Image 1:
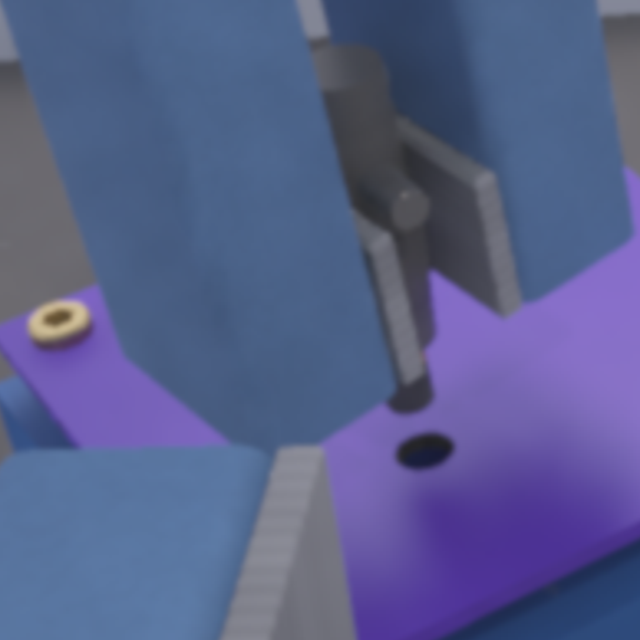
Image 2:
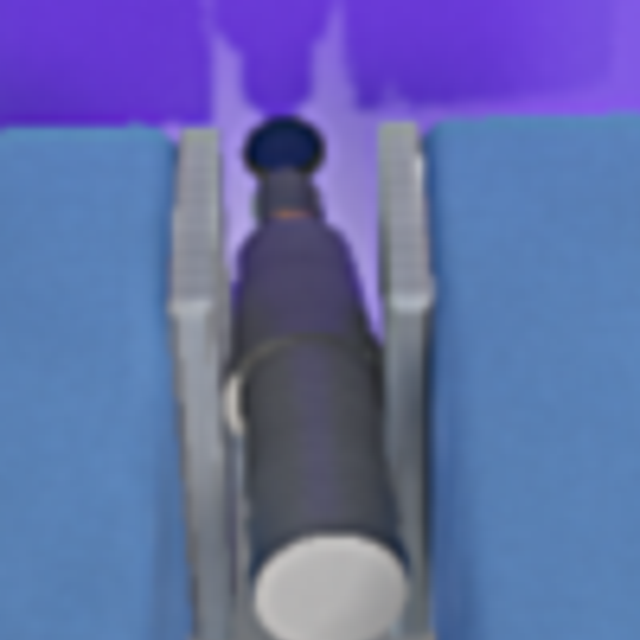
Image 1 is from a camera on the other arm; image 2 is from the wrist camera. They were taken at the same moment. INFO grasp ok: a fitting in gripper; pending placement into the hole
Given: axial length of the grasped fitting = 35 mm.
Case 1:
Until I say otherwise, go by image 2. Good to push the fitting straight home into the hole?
Yes. It's lined up and straight, so push it straight in.

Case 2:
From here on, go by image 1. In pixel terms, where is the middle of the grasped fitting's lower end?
[410, 400]

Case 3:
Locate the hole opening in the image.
[424, 450]

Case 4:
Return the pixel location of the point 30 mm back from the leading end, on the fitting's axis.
[348, 117]

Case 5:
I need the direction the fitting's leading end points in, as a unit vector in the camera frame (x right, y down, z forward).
[0.07, 0.80, 0.59]

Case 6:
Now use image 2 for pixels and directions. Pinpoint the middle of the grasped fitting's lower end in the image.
[286, 199]

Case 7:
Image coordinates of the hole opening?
[284, 151]

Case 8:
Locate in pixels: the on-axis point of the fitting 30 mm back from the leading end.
[323, 526]

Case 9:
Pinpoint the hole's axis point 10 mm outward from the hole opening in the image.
[294, 239]

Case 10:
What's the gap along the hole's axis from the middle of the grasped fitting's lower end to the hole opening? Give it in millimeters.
6 mm

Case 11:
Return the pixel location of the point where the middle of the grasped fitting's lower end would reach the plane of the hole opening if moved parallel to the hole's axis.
[280, 149]

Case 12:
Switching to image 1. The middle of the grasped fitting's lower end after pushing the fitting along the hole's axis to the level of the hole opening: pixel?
[421, 451]
